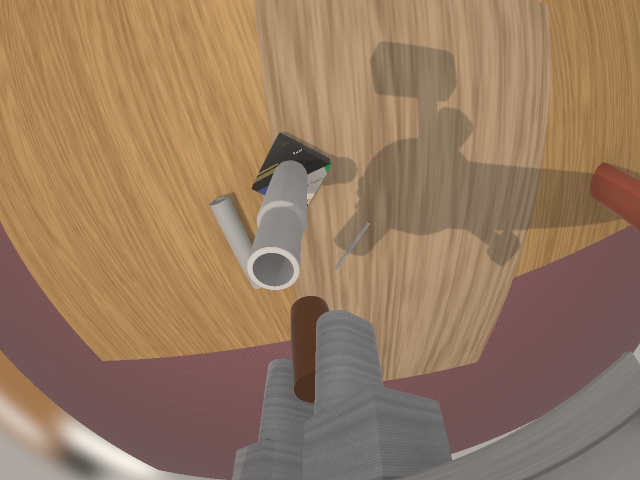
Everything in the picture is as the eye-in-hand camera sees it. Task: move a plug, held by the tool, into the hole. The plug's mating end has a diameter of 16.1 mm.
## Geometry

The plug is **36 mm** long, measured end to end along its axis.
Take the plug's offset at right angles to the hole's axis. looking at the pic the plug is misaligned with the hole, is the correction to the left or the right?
to the left
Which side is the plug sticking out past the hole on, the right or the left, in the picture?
right
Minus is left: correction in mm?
-15.1 mm
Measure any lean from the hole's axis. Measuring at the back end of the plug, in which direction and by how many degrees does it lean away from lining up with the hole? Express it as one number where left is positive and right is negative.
-6°
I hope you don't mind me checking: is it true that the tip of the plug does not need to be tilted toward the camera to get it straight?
No
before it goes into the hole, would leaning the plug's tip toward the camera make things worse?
no
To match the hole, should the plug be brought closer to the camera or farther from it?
Closer
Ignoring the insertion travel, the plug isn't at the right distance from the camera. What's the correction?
Bring it closer to the camera.
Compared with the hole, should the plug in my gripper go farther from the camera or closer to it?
It should go closer to the camera.
